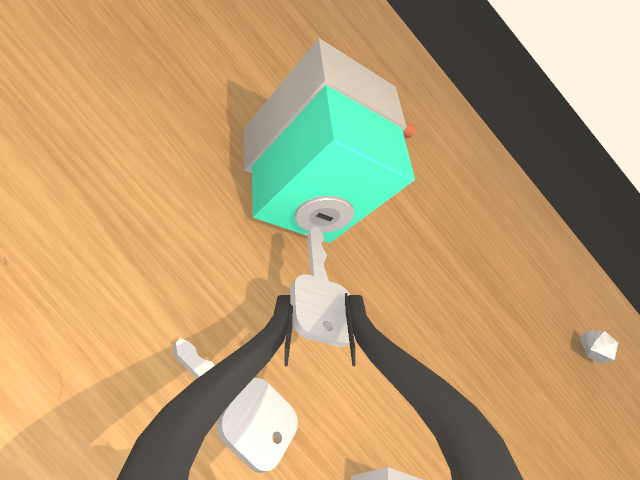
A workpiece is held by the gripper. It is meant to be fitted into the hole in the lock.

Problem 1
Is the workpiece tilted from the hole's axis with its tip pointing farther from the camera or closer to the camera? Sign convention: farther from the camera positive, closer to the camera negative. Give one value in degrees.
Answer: +10
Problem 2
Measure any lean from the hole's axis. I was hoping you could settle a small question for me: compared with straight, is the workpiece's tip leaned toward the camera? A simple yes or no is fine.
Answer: No
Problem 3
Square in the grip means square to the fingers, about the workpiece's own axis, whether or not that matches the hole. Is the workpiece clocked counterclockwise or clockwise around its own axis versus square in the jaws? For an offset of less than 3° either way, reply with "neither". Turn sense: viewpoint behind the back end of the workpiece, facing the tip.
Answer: Clockwise
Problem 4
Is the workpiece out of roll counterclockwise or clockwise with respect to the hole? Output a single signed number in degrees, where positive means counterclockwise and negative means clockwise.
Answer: +6
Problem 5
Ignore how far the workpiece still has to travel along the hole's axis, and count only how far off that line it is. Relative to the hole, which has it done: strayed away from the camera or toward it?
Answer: toward
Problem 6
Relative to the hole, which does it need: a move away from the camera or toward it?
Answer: away
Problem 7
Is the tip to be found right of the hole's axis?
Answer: No
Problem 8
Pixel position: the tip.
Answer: (316, 229)
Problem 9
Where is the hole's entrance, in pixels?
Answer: (324, 217)
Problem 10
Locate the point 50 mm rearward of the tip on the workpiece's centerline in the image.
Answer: (326, 334)
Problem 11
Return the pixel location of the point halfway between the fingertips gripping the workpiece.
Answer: (319, 300)
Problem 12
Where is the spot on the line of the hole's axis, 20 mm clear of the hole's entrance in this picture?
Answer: (329, 257)
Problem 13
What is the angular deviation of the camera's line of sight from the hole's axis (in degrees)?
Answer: 55°
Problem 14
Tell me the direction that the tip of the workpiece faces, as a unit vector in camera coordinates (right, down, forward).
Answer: [-0.07, -0.74, 0.66]
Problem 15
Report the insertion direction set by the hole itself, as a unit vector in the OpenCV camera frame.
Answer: [-0.09, -0.84, 0.53]
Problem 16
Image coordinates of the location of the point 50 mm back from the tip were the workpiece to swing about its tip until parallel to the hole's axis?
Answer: (328, 344)
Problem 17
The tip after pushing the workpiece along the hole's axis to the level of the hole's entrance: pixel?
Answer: (314, 214)
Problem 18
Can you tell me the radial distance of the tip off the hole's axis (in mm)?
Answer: 5.2 mm
